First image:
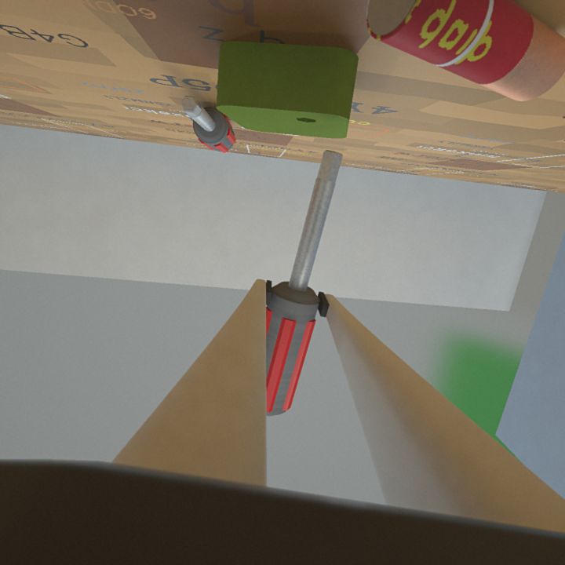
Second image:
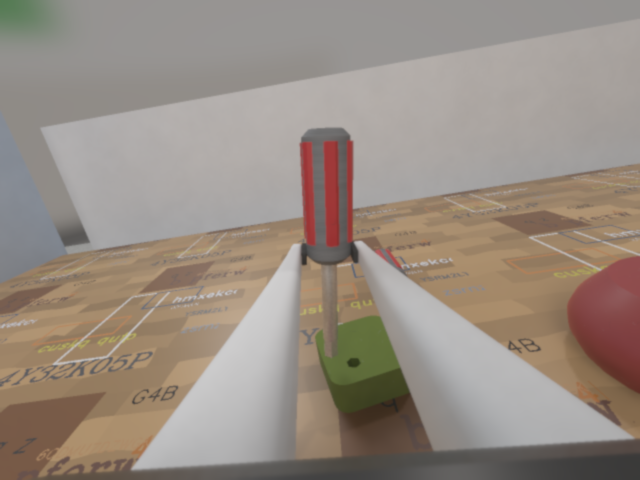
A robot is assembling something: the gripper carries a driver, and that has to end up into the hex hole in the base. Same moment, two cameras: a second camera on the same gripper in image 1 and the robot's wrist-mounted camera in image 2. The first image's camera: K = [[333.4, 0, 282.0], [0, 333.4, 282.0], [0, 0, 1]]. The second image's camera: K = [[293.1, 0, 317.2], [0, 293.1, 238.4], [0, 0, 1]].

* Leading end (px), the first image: [333, 152]
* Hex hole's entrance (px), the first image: [306, 120]
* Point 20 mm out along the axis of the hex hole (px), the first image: [299, 178]
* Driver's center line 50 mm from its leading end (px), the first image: [298, 281]
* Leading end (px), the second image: [331, 353]
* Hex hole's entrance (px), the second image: [353, 362]
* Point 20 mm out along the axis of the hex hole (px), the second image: [348, 331]
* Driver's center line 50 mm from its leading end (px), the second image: [328, 264]
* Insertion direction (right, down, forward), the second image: [0.16, 0.93, 0.32]
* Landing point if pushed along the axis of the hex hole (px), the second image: [333, 368]
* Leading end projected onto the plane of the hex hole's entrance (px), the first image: [337, 123]

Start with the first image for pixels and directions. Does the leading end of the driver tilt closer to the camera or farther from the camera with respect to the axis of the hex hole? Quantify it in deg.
0°

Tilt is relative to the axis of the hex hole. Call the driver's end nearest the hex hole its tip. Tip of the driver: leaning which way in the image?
Right

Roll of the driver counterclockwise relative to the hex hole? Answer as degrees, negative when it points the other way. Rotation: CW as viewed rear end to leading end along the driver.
-11

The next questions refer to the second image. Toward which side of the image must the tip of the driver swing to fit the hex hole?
Right

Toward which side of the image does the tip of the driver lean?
Left
